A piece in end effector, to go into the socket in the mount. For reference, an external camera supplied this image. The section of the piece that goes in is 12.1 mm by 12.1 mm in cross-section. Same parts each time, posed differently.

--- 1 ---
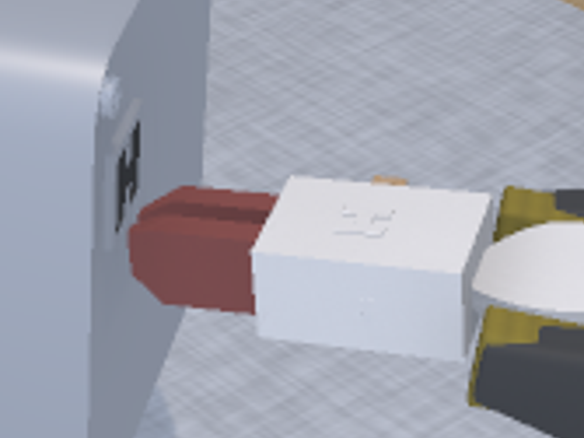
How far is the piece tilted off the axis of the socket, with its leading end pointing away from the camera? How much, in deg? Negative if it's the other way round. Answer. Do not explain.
8

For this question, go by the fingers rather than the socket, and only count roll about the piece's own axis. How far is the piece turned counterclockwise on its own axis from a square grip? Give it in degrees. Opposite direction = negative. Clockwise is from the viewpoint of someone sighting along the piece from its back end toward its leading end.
-1

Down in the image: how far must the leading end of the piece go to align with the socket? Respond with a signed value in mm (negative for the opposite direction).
-9.1

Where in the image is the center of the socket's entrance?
(128,175)

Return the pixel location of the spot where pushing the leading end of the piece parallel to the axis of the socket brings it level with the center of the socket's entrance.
(106,235)

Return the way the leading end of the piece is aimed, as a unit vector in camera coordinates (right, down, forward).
[-0.89, -0.08, 0.45]

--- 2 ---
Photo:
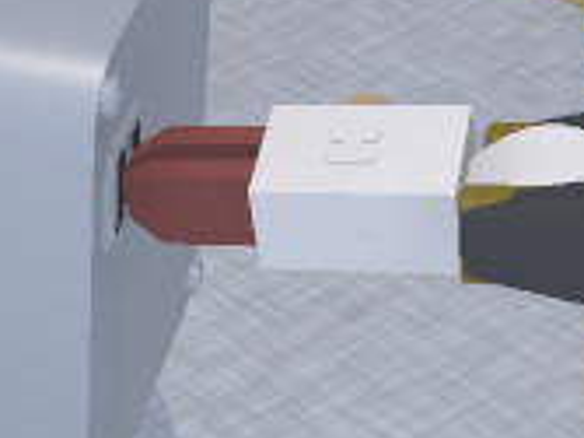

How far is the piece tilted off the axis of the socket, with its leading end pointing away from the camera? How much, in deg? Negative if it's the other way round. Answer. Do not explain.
4

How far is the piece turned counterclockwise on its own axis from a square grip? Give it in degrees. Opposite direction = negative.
20

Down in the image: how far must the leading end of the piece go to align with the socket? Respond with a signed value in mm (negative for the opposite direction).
-1.2

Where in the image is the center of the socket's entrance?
(128,175)

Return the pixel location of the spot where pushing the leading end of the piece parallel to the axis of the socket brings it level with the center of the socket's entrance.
(125,182)

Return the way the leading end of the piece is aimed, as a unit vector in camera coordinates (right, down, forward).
[-0.92, -0.01, 0.40]

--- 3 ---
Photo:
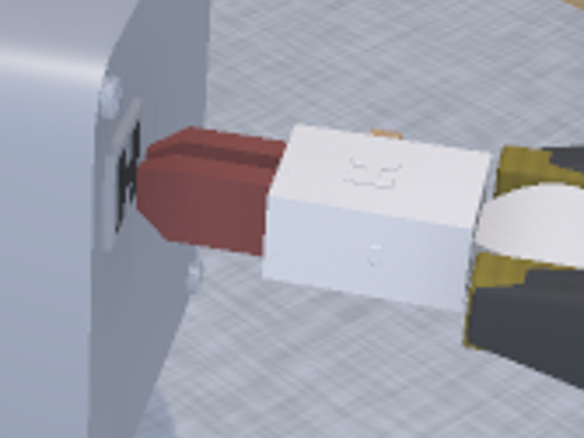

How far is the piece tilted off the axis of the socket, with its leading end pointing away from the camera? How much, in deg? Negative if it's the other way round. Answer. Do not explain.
0

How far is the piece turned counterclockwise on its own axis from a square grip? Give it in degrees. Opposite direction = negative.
0

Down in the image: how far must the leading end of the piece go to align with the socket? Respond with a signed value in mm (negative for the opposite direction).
0.0

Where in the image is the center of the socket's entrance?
(128,175)

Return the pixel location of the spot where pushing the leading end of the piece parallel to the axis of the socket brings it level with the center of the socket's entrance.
(128,175)

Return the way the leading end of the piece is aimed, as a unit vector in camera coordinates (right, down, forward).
[-0.93, -0.15, 0.33]

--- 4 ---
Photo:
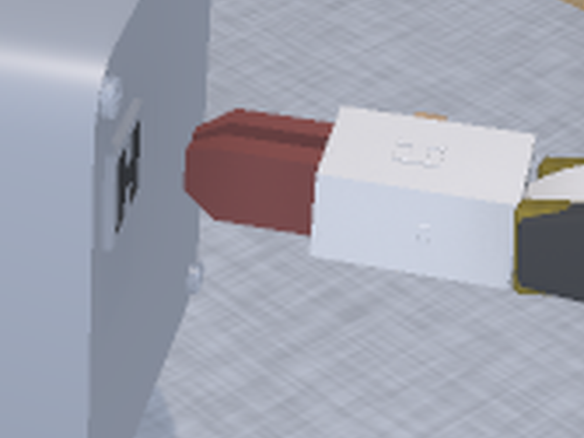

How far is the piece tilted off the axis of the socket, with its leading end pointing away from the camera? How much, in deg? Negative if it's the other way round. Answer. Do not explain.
0

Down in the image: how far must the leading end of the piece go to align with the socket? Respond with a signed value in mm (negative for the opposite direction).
3.9

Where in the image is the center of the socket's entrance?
(128,175)

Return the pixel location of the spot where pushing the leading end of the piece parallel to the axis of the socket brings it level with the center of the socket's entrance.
(141,150)

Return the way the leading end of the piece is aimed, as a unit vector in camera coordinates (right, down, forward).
[-0.93, -0.15, 0.33]

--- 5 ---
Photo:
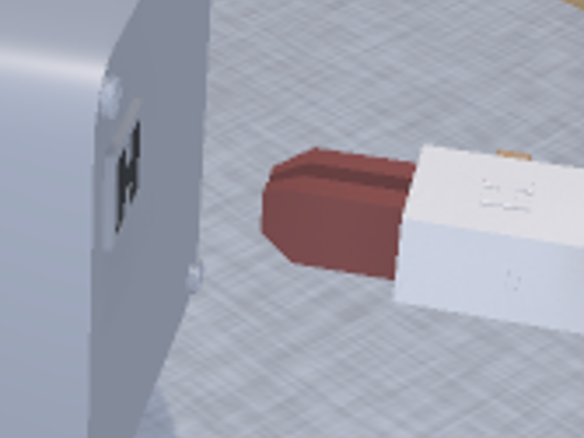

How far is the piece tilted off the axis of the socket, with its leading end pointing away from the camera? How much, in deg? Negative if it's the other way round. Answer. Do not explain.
0

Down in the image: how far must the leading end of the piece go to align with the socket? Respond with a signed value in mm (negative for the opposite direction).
-0.2

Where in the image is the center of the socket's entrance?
(128,175)

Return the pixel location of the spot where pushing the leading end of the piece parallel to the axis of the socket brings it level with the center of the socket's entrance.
(128,176)

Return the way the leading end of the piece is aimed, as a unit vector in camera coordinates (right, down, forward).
[-0.93, -0.15, 0.33]

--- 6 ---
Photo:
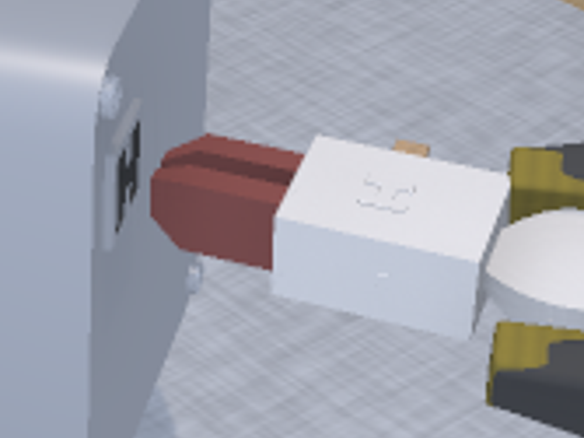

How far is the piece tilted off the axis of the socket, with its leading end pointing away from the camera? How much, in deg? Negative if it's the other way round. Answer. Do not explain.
5

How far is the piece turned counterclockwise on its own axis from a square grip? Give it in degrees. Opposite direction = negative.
-17

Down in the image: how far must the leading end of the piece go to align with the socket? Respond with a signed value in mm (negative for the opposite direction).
-0.5

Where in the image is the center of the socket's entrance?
(128,175)

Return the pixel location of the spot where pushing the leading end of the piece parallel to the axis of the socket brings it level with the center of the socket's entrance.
(123,177)

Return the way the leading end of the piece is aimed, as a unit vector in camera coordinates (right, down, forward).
[-0.89, -0.20, 0.40]

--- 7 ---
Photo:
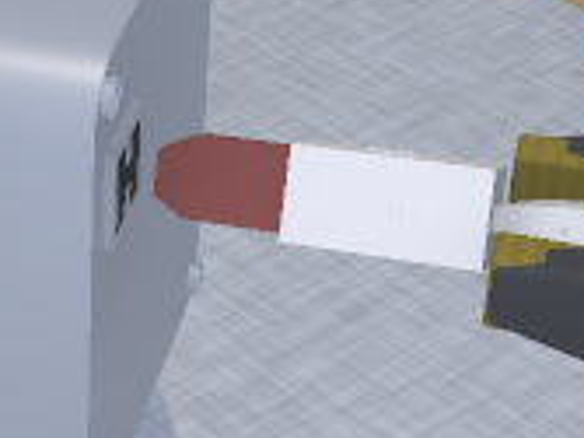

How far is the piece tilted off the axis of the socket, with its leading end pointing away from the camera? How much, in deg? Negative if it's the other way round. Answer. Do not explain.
2

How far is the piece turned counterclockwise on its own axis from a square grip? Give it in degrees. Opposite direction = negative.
-30

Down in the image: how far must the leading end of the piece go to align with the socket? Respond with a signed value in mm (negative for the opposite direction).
1.4

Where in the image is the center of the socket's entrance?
(128,175)

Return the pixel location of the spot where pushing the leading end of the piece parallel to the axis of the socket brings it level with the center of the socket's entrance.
(133,166)

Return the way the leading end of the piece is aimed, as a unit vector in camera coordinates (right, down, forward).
[-0.92, -0.13, 0.36]
